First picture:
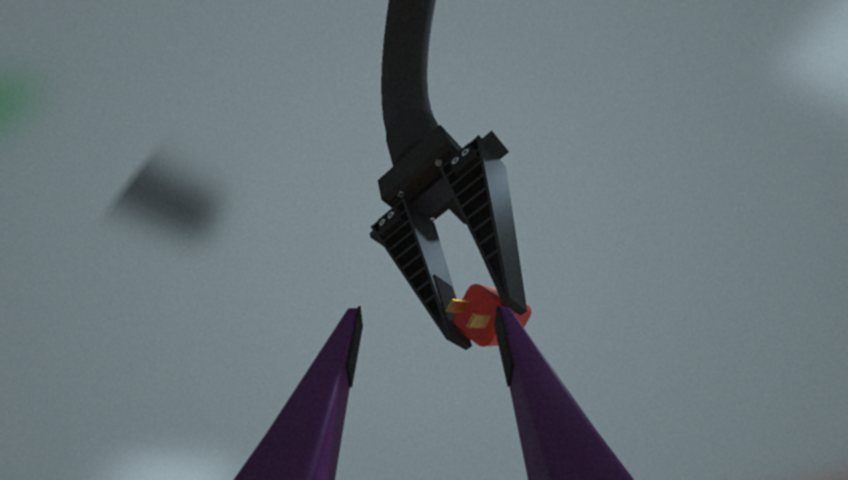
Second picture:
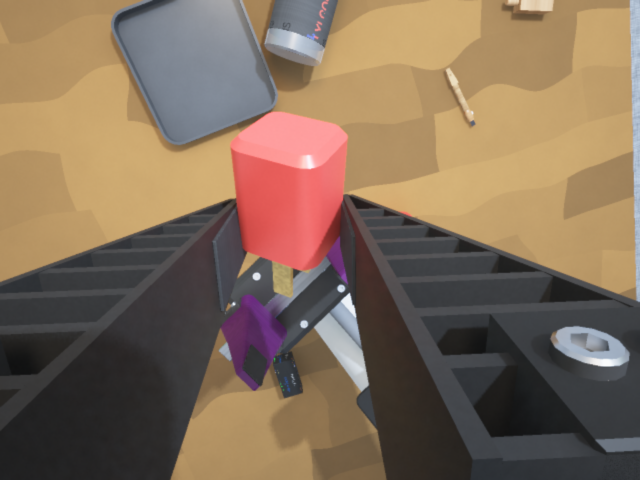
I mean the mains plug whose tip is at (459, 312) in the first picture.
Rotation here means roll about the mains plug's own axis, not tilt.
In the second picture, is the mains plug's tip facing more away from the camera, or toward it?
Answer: Away

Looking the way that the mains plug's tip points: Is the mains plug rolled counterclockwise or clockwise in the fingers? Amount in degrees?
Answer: 27° clockwise

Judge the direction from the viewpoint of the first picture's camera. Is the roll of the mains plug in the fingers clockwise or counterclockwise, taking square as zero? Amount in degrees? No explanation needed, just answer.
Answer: 27° counterclockwise

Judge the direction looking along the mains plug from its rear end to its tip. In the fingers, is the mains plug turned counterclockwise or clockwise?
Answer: Clockwise

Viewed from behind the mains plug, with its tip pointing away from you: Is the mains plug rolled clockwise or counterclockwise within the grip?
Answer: Clockwise
